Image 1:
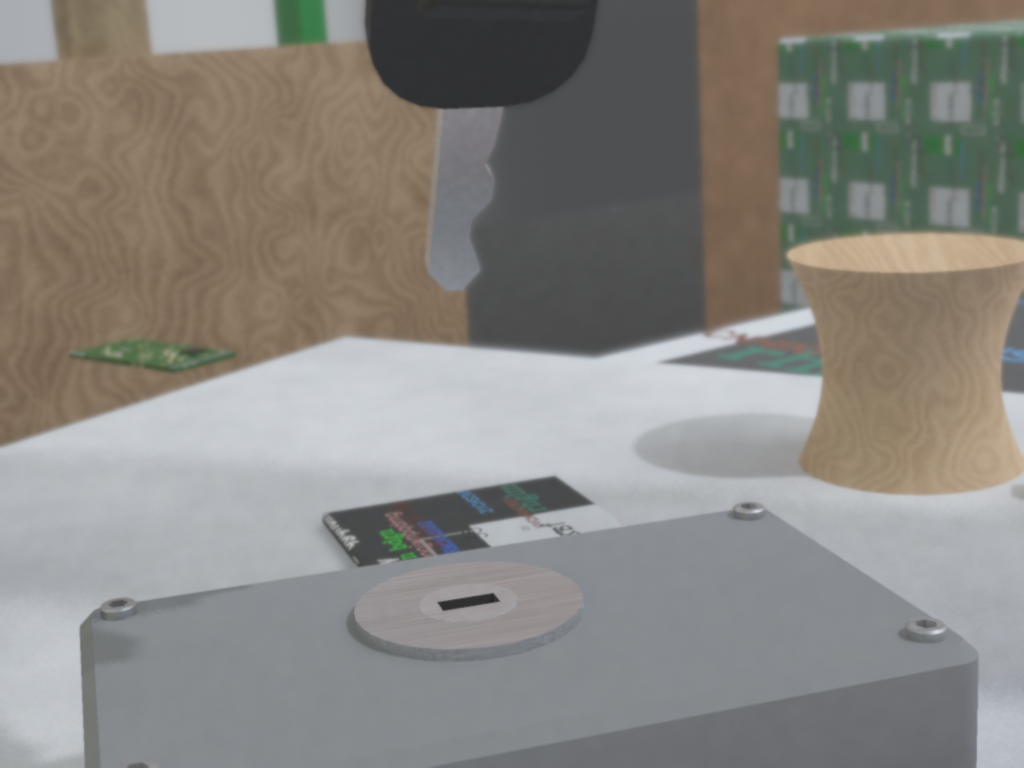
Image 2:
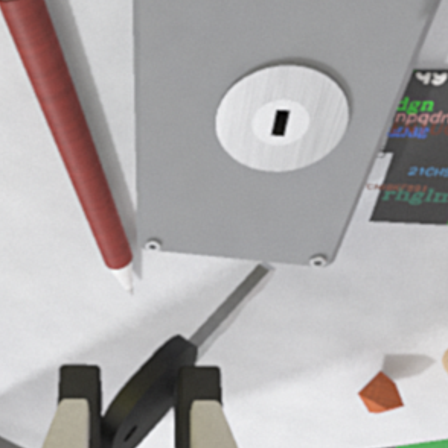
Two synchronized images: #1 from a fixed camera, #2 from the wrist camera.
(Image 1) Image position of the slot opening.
[468, 602]
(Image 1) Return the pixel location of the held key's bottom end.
[452, 283]
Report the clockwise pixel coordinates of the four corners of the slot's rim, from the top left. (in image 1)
[436, 602], [493, 593], [500, 602], [443, 611]
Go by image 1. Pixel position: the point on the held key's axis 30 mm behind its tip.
[474, 78]
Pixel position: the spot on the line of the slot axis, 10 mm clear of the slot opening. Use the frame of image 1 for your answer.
[463, 530]
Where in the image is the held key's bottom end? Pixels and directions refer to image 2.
[269, 268]
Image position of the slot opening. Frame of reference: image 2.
[280, 123]
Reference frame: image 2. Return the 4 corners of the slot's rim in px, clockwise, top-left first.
[275, 108], [291, 109], [284, 136], [270, 135]
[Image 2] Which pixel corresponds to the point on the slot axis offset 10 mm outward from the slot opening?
[278, 153]
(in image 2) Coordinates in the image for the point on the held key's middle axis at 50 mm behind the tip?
[113, 437]
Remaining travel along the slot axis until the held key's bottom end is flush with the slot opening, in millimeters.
43 mm
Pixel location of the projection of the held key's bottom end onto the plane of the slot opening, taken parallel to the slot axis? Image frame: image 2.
[279, 125]
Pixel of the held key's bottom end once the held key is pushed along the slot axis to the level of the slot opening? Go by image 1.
[473, 601]
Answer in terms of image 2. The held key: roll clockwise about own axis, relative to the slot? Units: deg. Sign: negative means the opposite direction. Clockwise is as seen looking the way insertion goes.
2
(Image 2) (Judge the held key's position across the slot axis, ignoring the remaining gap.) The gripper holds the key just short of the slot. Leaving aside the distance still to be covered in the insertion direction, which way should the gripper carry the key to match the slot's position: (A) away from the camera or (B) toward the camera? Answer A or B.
B
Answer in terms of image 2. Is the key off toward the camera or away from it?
away
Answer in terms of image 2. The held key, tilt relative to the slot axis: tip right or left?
right
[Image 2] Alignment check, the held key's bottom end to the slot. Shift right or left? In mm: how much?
0 mm
